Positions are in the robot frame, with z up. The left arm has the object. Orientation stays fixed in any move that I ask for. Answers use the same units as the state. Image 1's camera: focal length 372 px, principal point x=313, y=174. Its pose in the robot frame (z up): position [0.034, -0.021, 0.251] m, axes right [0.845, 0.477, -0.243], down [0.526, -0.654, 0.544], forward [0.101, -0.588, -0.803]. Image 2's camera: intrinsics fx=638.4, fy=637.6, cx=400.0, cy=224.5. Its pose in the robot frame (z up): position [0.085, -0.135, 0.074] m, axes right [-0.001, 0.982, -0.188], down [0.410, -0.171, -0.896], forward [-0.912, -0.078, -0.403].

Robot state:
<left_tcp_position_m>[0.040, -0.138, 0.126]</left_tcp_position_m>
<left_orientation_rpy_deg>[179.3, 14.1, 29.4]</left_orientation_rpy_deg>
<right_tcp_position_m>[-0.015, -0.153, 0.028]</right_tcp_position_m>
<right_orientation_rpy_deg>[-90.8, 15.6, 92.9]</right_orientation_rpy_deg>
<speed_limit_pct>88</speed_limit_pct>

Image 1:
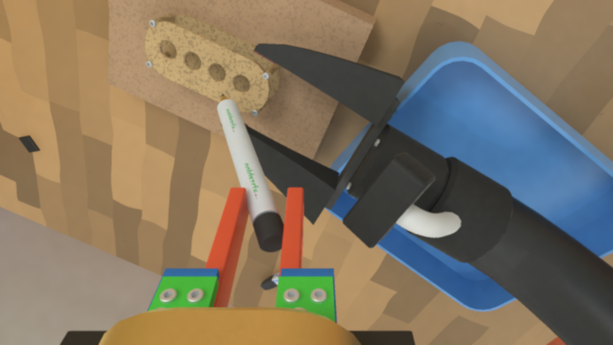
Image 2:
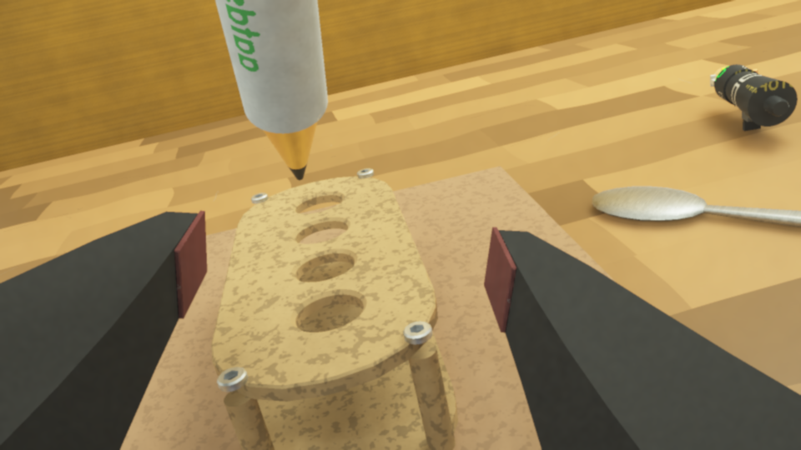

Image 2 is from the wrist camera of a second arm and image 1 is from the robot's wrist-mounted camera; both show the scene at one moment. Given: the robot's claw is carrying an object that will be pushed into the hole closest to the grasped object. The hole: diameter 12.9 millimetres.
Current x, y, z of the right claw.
[-0.015, -0.153, 0.028]
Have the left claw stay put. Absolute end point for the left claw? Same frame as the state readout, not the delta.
[0.040, -0.138, 0.126]
